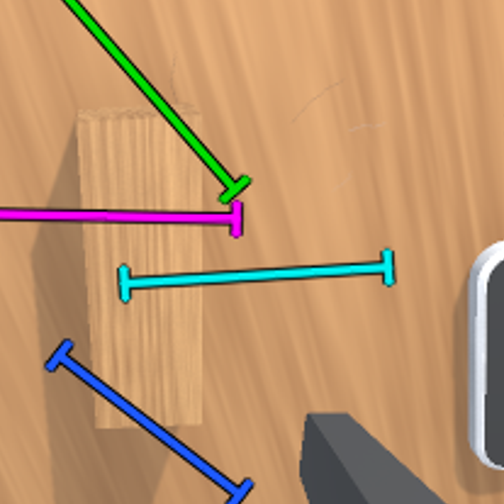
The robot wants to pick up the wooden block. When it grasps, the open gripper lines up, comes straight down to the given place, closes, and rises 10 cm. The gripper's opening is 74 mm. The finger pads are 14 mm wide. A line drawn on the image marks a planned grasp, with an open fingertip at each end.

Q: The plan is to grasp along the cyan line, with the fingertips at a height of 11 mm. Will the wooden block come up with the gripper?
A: No.
